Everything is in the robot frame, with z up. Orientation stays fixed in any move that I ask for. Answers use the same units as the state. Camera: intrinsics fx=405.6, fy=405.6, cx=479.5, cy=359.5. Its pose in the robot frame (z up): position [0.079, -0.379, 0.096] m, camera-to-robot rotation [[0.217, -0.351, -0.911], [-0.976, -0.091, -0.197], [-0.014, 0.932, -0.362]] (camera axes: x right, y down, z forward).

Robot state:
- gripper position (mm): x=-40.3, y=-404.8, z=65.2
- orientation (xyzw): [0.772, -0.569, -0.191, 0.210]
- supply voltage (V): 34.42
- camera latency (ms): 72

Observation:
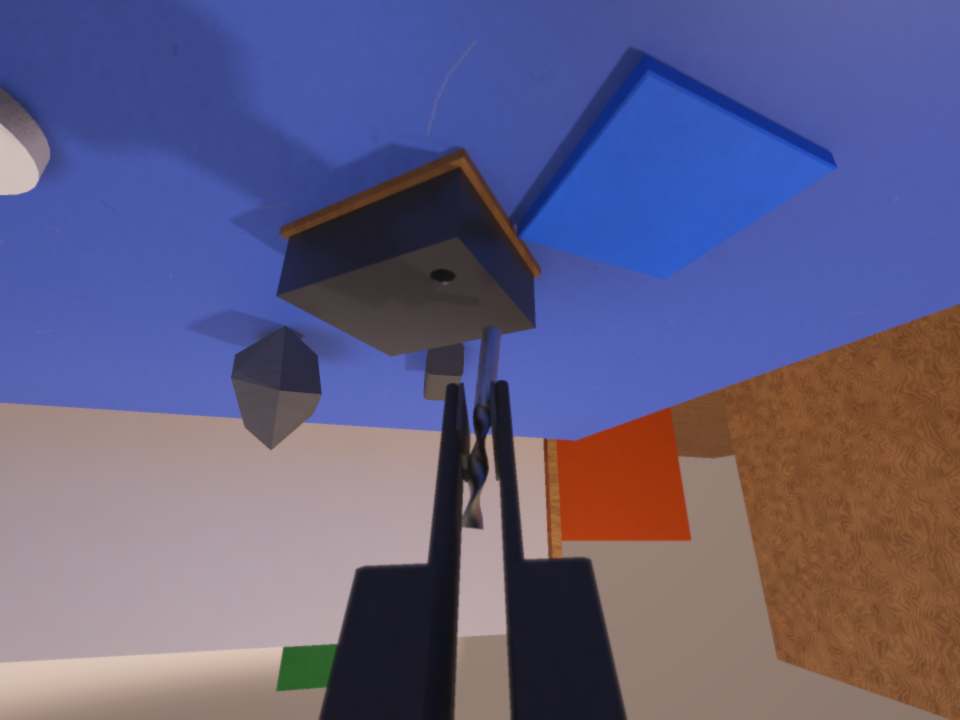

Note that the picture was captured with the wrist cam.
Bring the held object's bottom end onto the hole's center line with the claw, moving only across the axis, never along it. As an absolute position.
x=-27.6, y=-386.1, z=65.2
